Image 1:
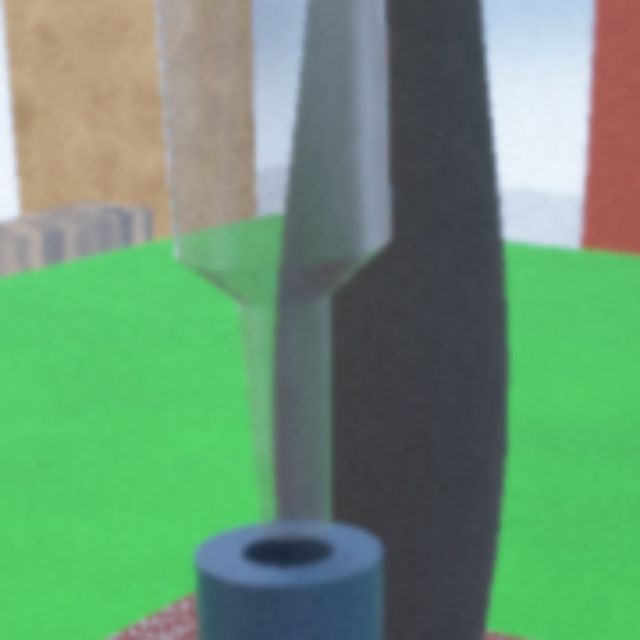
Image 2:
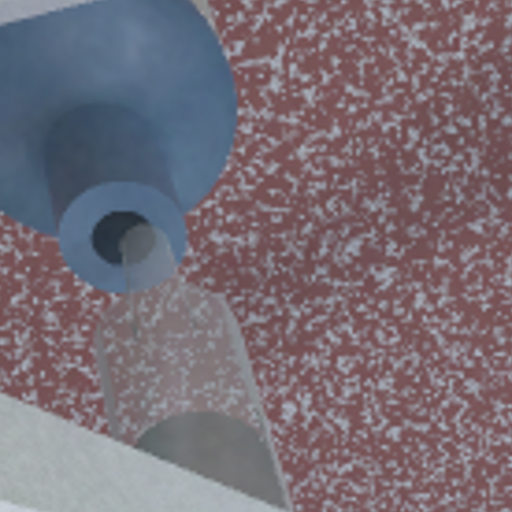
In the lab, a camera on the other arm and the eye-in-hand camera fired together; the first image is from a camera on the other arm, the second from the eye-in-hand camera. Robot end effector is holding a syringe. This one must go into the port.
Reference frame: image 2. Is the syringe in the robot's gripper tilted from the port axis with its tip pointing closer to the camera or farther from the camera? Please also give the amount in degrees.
2° farther
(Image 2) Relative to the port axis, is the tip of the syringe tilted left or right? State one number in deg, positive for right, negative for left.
0
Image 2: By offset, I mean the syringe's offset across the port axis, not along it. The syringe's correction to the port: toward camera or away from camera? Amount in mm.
Toward camera, 1 mm.
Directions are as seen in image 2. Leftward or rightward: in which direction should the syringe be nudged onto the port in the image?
Leftward
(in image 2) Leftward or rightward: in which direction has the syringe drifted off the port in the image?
Rightward
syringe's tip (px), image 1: (295, 528)
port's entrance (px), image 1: (287, 551)
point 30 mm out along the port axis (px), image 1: (278, 47)
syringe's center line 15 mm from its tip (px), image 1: (283, 294)
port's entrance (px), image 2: (123, 238)
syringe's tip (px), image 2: (144, 245)
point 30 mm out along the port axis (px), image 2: (168, 421)
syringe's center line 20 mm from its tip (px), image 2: (171, 356)
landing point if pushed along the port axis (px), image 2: (143, 240)
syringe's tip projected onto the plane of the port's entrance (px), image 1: (295, 541)
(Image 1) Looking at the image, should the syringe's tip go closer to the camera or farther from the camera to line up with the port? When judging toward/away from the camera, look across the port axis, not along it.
closer
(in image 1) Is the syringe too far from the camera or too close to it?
Too far from the camera, by 2 mm.
